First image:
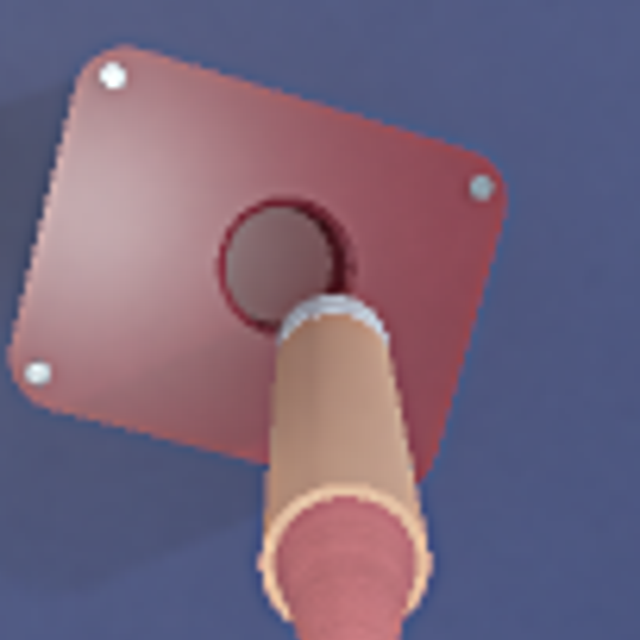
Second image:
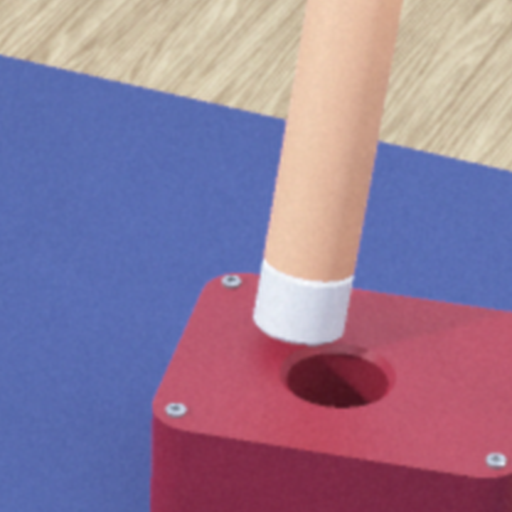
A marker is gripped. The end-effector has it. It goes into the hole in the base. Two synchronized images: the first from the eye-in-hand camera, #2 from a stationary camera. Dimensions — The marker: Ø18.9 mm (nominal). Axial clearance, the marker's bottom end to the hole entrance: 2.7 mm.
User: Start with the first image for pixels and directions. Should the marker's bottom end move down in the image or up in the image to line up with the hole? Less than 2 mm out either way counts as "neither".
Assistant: Up
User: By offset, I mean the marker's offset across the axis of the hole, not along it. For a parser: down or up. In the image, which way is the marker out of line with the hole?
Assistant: down
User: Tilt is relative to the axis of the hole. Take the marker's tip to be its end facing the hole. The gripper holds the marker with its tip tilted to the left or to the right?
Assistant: The tip is tilted to the right.
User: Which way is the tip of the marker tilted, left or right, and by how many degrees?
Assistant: Right, 7 degrees
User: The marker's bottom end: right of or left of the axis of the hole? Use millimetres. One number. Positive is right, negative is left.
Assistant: 7
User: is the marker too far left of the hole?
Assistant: no
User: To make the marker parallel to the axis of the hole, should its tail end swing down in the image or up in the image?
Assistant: Up
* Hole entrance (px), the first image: (287, 268)
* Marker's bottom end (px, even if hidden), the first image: (332, 348)
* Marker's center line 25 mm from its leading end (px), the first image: (334, 385)
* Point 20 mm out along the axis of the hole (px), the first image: (302, 272)
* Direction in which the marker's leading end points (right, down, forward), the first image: [-0.04, -0.33, 0.94]
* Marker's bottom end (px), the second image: (297, 328)
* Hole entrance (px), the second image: (337, 375)
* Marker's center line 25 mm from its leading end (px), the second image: (317, 218)
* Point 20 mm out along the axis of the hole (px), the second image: (342, 293)
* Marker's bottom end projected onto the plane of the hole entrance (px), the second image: (297, 338)
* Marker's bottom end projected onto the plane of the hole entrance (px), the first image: (330, 347)
